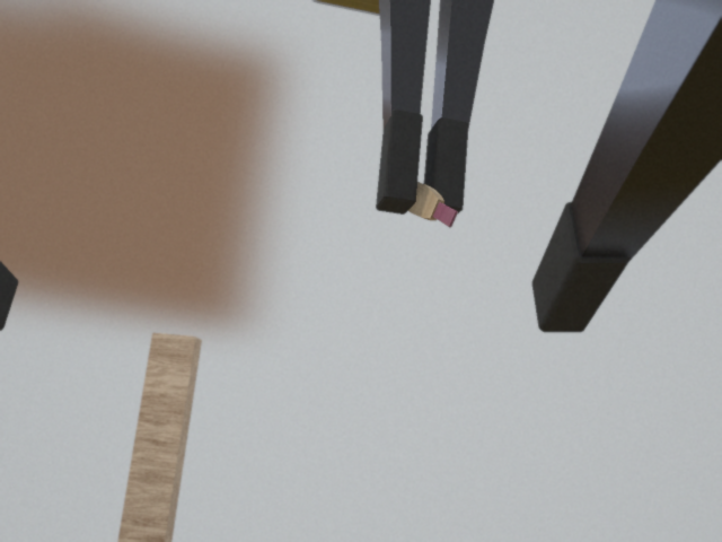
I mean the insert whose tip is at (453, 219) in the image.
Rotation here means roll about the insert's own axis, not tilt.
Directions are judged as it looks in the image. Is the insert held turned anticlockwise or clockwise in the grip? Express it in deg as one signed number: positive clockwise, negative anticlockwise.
13

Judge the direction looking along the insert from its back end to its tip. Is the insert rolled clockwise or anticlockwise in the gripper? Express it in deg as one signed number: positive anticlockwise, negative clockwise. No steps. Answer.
13

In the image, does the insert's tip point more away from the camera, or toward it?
Toward

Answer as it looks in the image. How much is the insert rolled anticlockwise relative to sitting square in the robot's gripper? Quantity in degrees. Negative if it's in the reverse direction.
-13
